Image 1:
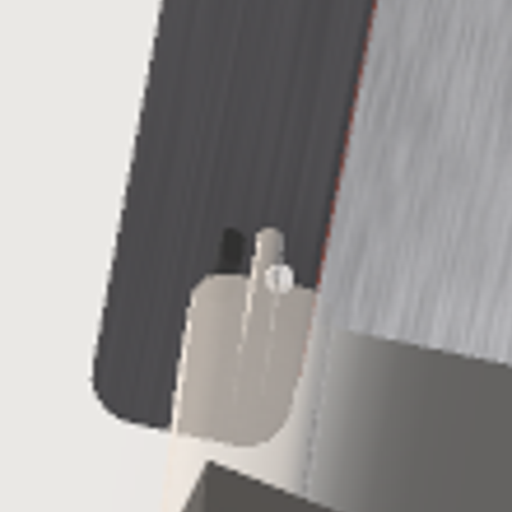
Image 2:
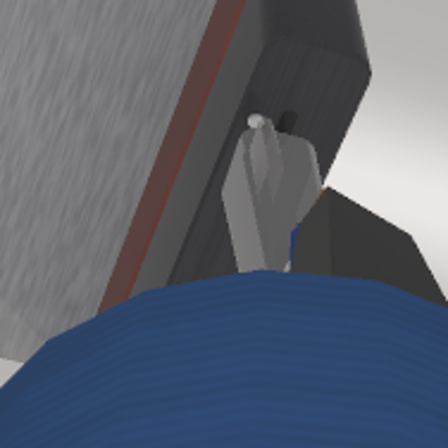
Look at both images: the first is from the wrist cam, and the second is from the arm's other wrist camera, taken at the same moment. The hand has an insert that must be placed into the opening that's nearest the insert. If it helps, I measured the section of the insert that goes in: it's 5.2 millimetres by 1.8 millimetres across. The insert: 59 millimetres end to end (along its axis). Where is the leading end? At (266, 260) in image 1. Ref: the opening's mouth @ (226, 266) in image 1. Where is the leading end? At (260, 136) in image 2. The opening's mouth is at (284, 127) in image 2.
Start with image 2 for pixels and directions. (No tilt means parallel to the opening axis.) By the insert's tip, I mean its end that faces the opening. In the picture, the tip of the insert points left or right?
left
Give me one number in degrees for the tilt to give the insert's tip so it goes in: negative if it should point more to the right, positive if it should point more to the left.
-3°
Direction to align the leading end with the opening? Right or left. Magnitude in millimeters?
Right, 3.0 mm
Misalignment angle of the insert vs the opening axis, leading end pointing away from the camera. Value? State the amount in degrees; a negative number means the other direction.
+14
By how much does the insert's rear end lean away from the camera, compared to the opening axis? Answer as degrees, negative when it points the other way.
-14
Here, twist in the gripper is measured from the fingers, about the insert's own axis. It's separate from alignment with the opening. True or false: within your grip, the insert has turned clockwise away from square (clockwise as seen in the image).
False
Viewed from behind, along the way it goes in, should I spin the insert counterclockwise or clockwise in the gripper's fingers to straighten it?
clockwise
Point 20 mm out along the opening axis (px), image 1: (199, 346)
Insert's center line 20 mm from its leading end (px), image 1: (245, 418)
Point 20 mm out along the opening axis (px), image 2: (293, 231)
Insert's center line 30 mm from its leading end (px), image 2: (283, 242)
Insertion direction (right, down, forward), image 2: [-0.06, -0.42, 0.90]
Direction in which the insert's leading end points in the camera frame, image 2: [-0.11, -0.18, 0.98]
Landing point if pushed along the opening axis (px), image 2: (260, 130)
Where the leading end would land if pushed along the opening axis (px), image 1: (268, 256)
